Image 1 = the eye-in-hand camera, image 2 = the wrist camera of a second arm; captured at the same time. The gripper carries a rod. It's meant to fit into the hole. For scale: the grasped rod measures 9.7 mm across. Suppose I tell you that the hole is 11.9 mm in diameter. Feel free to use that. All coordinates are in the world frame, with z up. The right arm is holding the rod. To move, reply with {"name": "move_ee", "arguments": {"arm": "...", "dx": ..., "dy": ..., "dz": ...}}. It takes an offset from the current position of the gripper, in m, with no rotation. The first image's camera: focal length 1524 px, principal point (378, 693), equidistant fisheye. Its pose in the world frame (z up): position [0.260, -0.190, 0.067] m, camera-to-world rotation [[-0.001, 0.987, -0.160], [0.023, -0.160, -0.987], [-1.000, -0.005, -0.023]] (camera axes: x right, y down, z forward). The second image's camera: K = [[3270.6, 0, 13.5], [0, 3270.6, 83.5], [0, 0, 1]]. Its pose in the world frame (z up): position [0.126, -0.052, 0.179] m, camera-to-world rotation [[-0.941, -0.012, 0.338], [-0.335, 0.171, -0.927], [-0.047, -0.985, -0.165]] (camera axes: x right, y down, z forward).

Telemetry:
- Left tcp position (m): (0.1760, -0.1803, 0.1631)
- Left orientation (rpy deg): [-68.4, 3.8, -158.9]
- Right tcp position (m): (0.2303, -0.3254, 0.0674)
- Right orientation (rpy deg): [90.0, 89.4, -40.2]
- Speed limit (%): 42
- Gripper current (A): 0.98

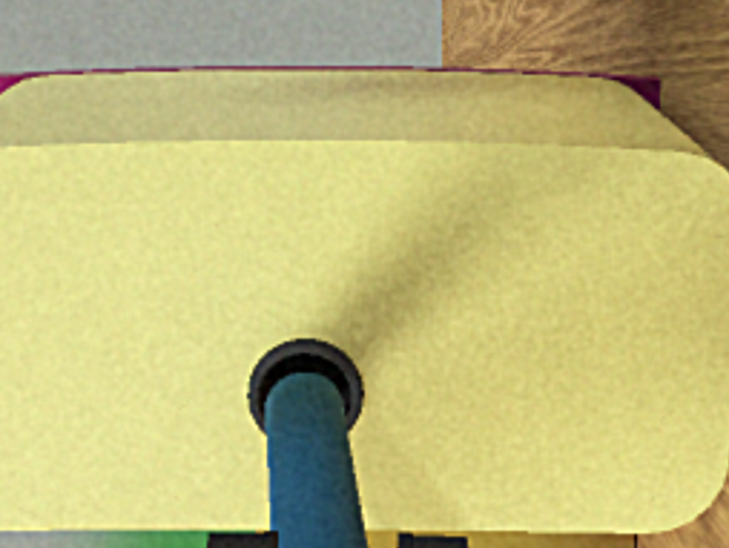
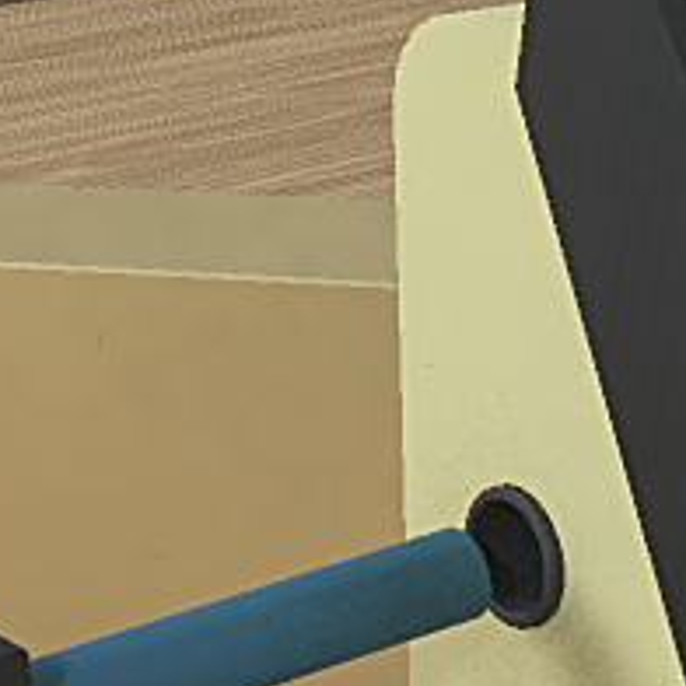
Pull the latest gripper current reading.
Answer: 0.98 A

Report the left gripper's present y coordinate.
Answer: -0.1803 m

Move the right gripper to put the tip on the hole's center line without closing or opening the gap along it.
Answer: {"name": "move_ee", "arguments": {"arm": "right", "dx": 0.0006, "dy": -0.0005, "dz": 0.0000}}

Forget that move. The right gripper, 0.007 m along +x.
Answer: {"name": "move_ee", "arguments": {"arm": "right", "dx": 0.0070, "dy": 0.0000, "dz": 0.0000}}
